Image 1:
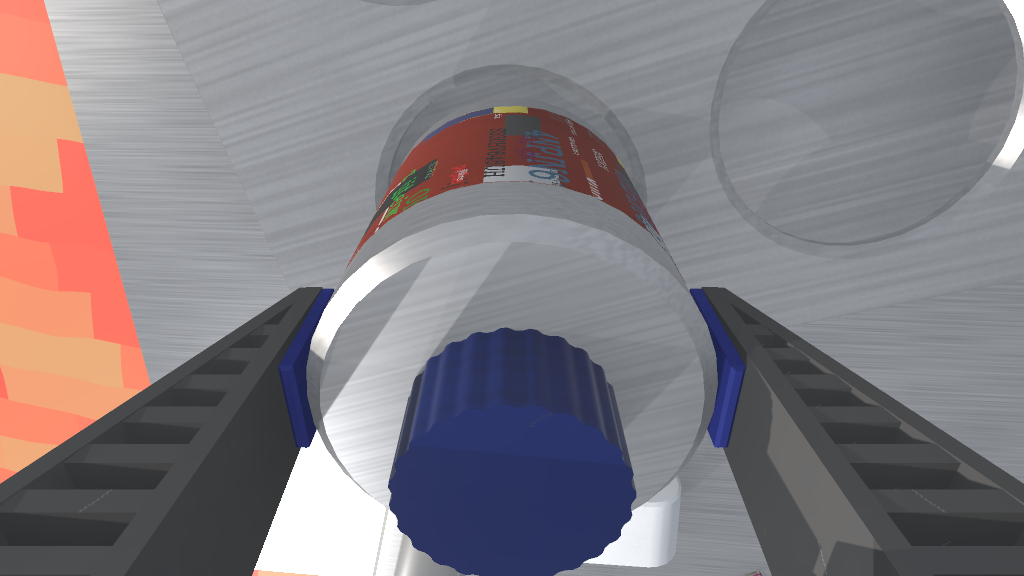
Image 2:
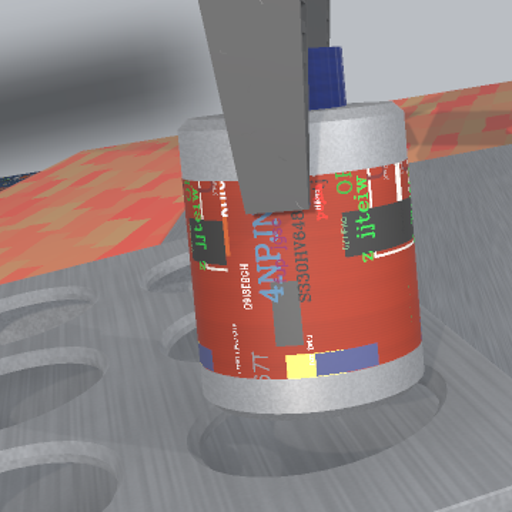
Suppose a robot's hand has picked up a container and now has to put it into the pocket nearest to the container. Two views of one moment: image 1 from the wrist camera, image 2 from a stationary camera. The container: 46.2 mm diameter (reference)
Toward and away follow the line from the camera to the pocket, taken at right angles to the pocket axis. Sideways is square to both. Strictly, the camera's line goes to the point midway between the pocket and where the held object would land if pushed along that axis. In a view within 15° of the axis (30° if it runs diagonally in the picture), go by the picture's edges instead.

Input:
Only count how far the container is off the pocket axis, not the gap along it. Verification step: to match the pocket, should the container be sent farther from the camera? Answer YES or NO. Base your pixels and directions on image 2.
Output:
NO
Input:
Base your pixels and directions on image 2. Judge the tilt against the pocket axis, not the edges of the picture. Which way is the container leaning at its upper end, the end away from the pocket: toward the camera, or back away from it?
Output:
Back away from it
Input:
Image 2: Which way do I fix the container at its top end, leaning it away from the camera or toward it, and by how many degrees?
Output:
Toward the camera, 5.6°
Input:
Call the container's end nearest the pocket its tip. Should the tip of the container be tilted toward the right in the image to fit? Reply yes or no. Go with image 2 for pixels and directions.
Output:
yes
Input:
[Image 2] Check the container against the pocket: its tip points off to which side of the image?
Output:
Left
